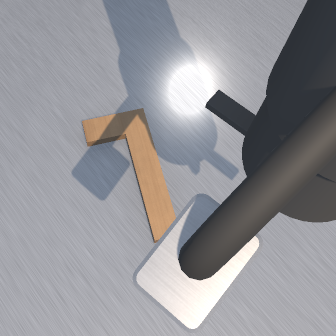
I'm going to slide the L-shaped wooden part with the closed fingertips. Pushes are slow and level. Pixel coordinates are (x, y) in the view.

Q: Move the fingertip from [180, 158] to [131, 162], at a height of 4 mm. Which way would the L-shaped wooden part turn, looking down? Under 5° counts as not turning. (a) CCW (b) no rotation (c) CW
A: b
